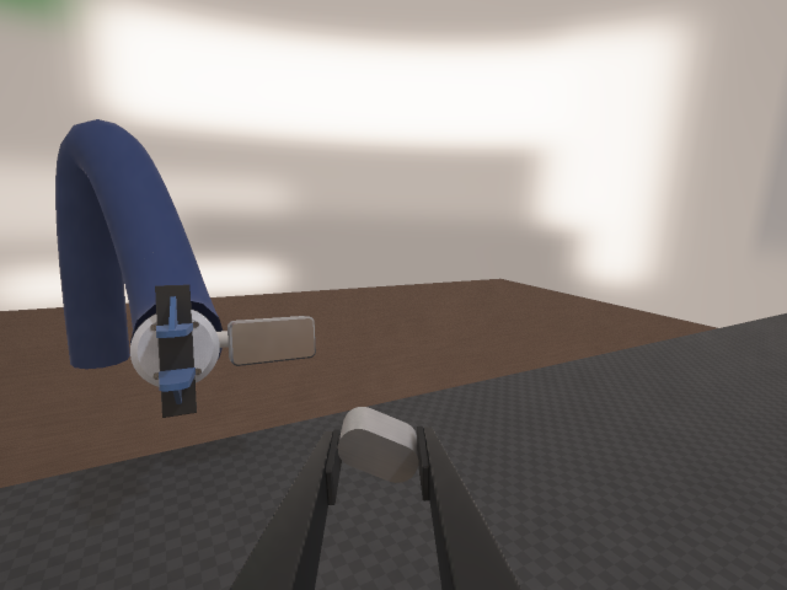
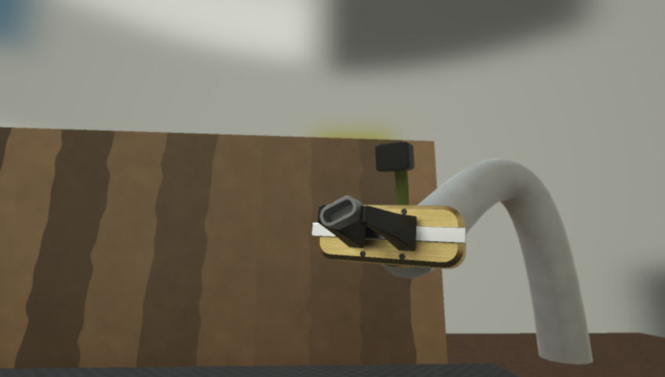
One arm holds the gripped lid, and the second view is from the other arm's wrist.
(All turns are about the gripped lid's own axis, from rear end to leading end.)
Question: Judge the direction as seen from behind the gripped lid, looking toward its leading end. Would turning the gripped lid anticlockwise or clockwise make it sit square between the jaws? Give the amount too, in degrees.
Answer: anticlockwise, 26°
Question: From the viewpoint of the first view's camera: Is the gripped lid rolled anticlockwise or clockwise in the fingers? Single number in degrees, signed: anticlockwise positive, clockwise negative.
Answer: -26
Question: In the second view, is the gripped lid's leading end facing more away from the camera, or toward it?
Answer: toward
